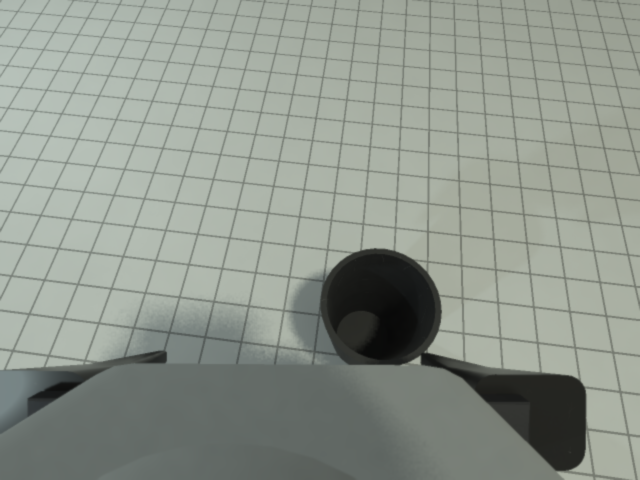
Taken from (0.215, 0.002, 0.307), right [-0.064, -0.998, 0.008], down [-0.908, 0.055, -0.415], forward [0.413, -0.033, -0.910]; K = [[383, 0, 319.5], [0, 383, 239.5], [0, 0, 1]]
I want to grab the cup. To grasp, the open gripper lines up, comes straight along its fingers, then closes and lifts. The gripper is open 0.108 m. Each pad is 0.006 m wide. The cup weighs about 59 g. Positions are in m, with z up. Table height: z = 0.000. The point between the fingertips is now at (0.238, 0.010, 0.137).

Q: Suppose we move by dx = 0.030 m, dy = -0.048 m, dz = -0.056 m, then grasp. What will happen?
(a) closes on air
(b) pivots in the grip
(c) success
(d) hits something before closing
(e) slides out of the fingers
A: c

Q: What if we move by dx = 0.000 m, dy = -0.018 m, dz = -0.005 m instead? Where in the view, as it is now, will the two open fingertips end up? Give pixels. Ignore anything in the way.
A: (213, 355) and (458, 357)

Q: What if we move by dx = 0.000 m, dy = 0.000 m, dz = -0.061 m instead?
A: (205, 371) and (394, 372)

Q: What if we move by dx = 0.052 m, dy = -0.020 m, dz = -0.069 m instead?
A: (244, 286) and (411, 288)

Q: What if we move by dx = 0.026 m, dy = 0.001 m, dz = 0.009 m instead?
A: (164, 291) and (413, 293)

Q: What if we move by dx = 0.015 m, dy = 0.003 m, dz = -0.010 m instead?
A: (171, 326) and (402, 328)

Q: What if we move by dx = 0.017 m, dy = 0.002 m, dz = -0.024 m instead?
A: (183, 327) and (398, 329)

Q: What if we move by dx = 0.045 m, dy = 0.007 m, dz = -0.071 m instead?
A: (202, 300) and (370, 302)

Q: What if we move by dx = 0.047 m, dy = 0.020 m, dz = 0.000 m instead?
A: (133, 256) and (360, 258)
